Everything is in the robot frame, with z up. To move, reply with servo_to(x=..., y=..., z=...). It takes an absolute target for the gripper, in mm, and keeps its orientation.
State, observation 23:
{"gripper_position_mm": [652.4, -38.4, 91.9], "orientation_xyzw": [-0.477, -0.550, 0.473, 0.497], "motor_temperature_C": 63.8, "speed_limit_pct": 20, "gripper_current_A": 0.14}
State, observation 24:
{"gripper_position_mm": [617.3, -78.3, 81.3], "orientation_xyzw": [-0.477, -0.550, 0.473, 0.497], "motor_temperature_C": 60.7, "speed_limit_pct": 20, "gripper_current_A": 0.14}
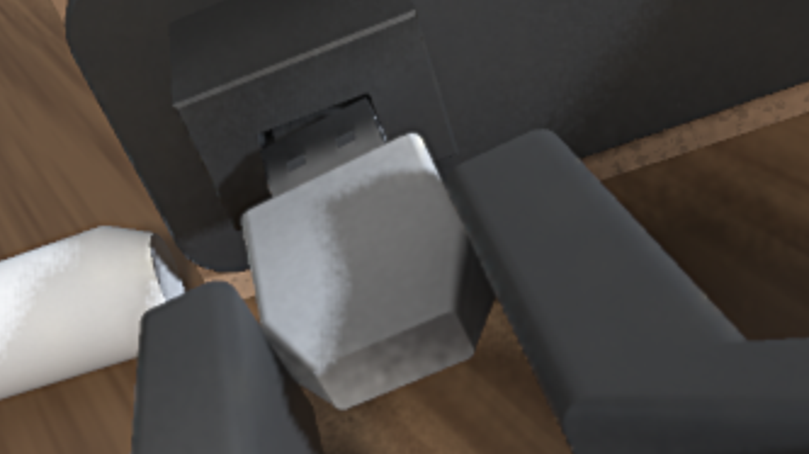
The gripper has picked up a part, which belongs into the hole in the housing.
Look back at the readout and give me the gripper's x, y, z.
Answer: [617.3, -78.3, 81.3]
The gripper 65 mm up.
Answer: servo_to(x=617.3, y=-78.3, z=146.3)
